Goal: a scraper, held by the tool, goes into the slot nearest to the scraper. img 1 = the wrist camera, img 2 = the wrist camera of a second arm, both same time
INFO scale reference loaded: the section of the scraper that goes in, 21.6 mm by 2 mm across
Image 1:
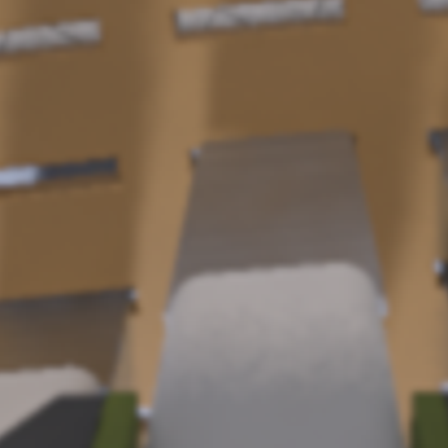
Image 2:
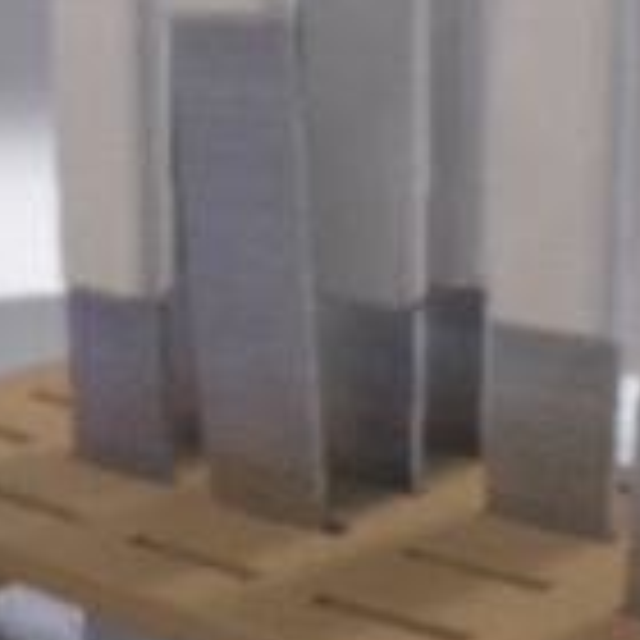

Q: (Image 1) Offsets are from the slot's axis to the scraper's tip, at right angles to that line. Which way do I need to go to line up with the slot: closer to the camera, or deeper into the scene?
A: Deeper into the scene.
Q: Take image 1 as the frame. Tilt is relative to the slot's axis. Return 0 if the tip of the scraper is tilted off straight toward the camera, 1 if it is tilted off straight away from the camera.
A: 1
